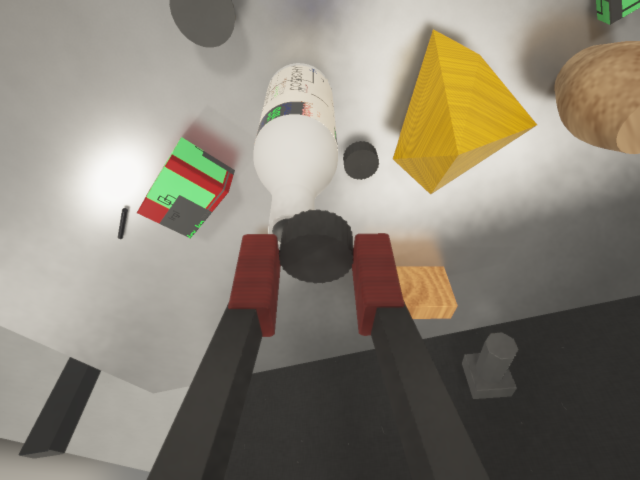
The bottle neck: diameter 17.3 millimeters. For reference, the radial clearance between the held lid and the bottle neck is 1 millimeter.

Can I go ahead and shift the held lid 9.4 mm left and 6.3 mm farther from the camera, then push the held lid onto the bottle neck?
Not yet. Swing the held lid's tail end 3 deg right, pivoting on its leading end. Then make that move, and slide it straight on.
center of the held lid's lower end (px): [317, 236]
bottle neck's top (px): [291, 232]
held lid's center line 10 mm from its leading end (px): [316, 258]
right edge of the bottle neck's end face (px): [314, 232]
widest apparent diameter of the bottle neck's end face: 46 px
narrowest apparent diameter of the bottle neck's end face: 33 px
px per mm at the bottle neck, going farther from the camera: 1.9
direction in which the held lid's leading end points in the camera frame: [0.04, -0.72, 0.70]
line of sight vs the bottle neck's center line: 45 deg
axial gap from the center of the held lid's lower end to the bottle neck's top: 7.8 mm
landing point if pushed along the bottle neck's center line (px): [317, 220]
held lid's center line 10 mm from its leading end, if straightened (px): [317, 258]
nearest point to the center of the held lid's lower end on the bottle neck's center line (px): [290, 247]
